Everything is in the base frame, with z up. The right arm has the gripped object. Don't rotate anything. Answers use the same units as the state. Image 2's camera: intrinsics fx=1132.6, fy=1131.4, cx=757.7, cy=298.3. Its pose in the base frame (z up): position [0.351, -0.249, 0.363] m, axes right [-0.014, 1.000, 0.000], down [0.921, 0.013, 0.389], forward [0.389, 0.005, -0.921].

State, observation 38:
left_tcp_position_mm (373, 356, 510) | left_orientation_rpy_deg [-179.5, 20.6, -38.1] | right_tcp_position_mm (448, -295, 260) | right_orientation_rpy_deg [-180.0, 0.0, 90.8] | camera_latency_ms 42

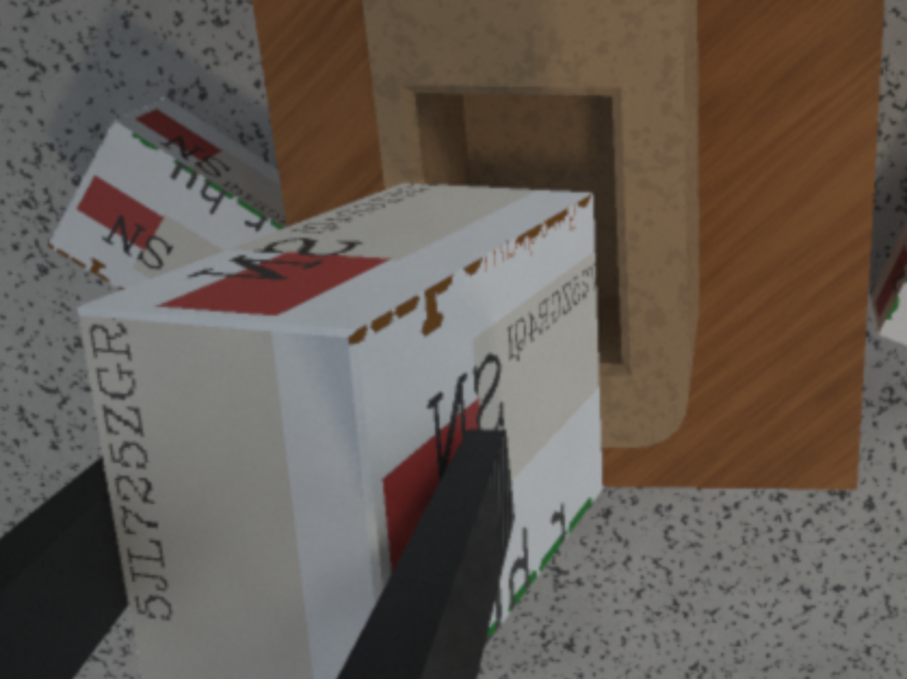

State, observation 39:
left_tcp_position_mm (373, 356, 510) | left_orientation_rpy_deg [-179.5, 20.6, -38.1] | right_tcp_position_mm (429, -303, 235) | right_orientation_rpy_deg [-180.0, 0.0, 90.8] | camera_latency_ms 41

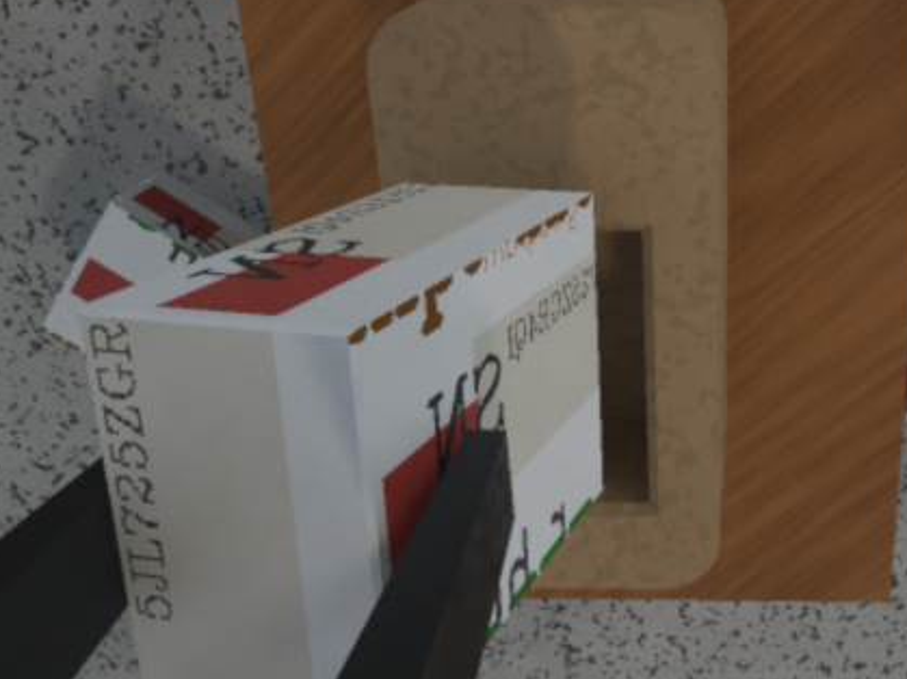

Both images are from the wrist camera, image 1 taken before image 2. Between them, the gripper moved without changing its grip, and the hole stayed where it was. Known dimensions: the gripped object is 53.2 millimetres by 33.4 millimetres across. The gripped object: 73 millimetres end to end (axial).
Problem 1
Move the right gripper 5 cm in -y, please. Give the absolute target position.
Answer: (429, -353, 235)
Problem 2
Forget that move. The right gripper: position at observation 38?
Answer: (448, -295, 260)
